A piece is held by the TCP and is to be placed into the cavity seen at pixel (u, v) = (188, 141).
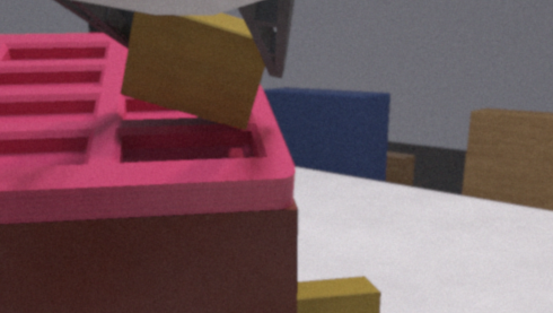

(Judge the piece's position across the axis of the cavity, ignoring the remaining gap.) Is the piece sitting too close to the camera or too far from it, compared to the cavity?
Too far
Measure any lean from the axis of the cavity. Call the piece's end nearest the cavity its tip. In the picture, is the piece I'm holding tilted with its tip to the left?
Yes
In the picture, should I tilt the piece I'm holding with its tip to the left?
No
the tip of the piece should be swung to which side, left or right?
right
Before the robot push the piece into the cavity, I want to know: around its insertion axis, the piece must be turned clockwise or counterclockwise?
Counterclockwise
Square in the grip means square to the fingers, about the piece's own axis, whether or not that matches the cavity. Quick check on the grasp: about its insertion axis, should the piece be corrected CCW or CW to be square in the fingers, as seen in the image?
CW
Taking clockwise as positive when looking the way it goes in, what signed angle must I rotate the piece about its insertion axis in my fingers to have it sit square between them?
14°
